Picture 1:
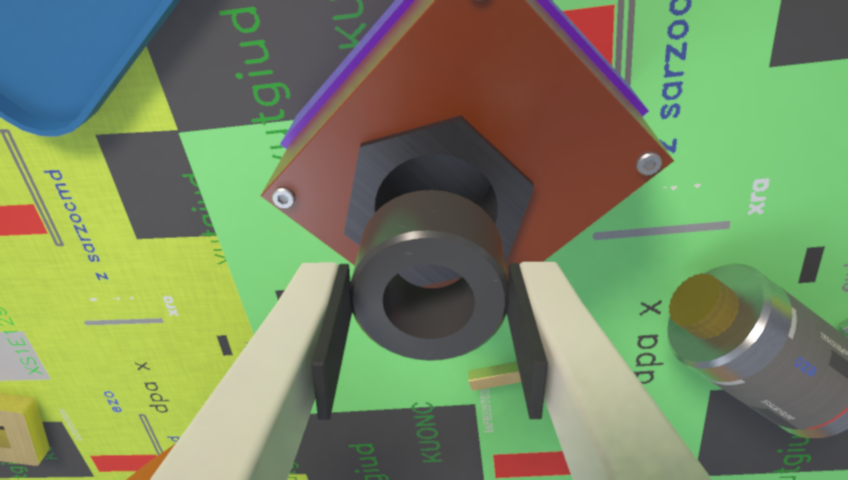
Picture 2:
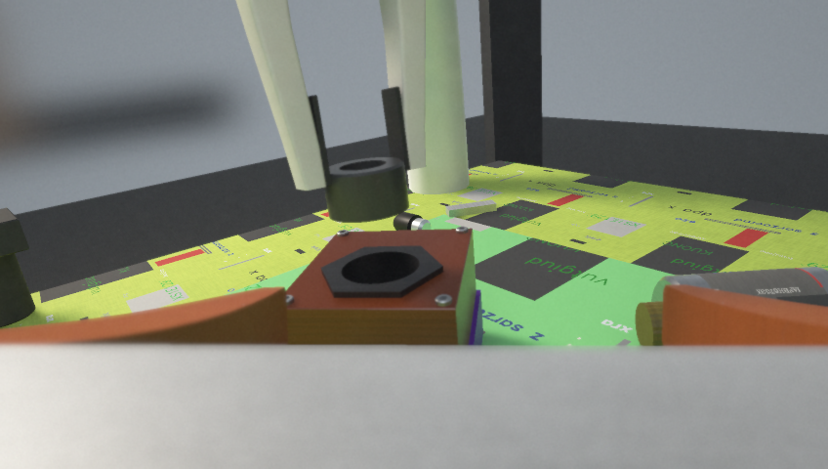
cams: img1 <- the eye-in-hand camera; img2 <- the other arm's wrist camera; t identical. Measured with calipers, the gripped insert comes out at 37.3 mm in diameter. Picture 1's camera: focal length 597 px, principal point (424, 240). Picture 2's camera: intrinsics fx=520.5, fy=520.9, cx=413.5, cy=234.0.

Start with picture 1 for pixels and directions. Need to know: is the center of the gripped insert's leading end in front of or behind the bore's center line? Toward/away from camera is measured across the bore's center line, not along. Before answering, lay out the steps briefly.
Picture 1: leading end at (431, 254), bore at (435, 211)
Picture 2: leading end at (369, 210), bore at (380, 266)
Let g be the gap along the axis, d the offset away from picture 1's camera, and s the offset to the right in picture 1
s ≈ -0.7 mm
In picture 1 it looks 11.4 mm out along the axis: 0.5 g + 0.87 d = 11.4
In picture 2 it looks 26.5 mm out along the axis: 0.92 g - 0.36 d + 0.16 s = 26.5
Solving: g = 27.8 mm, d = -2.9 mm
=> In front
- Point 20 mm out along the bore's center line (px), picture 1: (434, 247)
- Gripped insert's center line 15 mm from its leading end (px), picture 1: (429, 287)
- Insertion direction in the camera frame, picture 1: [0.04, -0.54, 0.84]
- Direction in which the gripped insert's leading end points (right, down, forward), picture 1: [0.04, -0.51, 0.86]
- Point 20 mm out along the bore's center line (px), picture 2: (375, 227)
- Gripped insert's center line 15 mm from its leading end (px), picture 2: (364, 178)
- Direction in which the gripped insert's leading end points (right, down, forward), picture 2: [0.11, 0.94, 0.31]
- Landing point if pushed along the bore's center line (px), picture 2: (376, 265)
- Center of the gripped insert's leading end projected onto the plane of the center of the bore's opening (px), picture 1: (433, 202)
